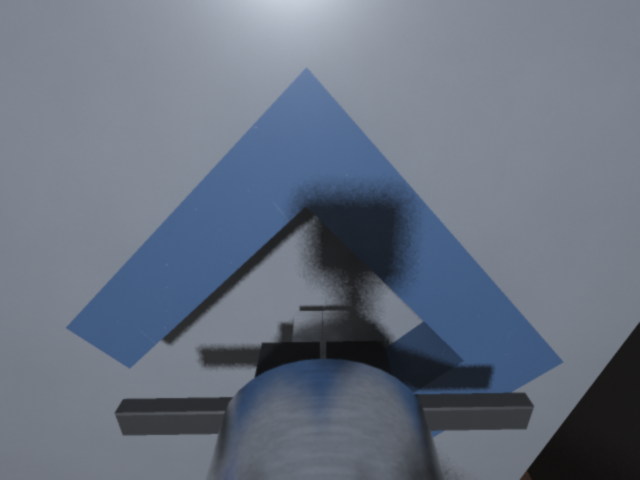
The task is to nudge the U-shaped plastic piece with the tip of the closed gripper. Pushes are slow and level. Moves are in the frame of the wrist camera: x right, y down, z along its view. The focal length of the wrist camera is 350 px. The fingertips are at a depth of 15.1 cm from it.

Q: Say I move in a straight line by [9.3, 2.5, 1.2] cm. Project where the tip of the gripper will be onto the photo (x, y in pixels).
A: [520, 367]

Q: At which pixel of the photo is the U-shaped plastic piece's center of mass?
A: [343, 301]

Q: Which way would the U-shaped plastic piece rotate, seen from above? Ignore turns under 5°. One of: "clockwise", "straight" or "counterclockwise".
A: counterclockwise
